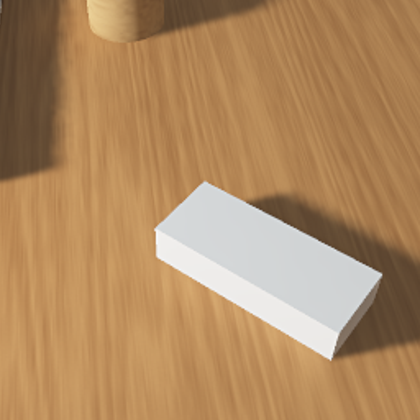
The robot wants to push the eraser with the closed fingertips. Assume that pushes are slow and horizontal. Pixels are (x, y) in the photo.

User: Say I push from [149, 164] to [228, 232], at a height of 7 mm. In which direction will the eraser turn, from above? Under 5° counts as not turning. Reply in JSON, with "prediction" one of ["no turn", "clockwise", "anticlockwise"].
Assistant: {"prediction": "no turn"}
